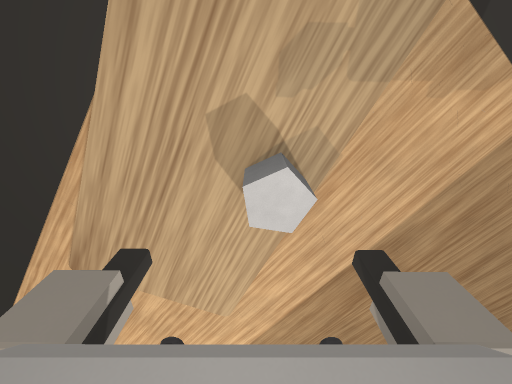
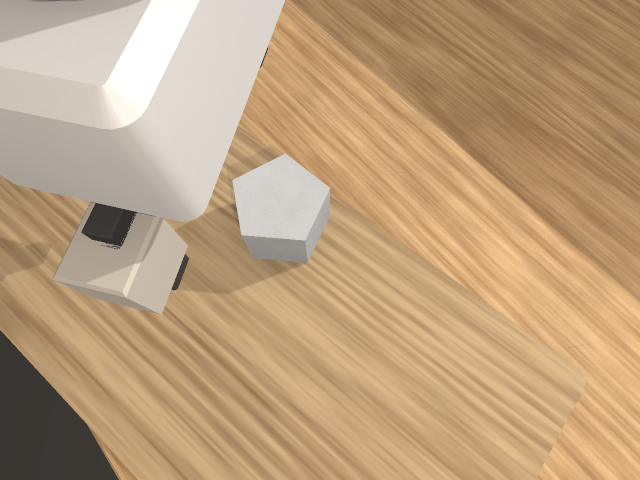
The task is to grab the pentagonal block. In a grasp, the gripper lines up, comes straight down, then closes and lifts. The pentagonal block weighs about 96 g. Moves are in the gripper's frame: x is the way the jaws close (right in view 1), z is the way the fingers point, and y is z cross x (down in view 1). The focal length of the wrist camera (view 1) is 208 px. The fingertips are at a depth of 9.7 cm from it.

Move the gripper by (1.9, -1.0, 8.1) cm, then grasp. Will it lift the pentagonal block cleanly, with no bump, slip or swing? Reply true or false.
false
